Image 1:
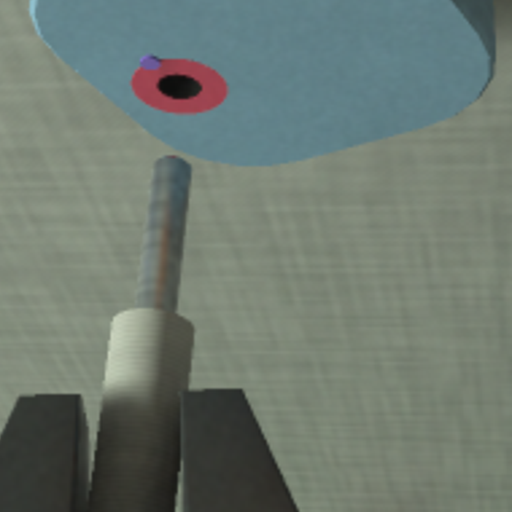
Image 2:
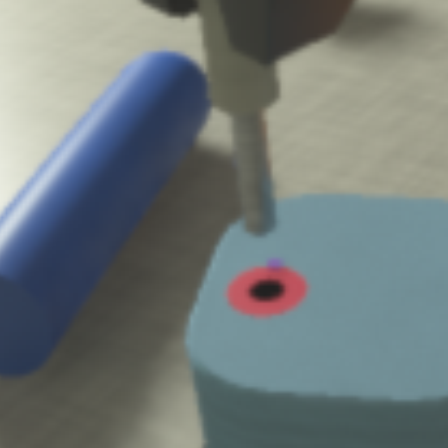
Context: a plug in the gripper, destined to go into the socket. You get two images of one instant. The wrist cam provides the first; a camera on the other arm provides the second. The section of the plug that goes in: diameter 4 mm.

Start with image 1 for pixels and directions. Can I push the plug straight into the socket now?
Yes. It's lined up and straight, so guide it straight in.
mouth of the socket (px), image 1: [179, 86]
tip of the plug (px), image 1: [172, 162]
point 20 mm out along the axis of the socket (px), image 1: [160, 259]
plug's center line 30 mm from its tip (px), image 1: [139, 446]
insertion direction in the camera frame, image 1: [0.13, -0.86, 0.49]
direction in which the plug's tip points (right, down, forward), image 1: [0.14, -0.86, 0.49]
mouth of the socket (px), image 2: [266, 290]
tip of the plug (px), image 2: [261, 229]
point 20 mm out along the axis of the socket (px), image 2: [250, 152]
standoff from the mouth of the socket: 9.2 mm
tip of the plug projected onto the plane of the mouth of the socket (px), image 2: [268, 290]
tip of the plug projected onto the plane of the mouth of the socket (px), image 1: [180, 86]
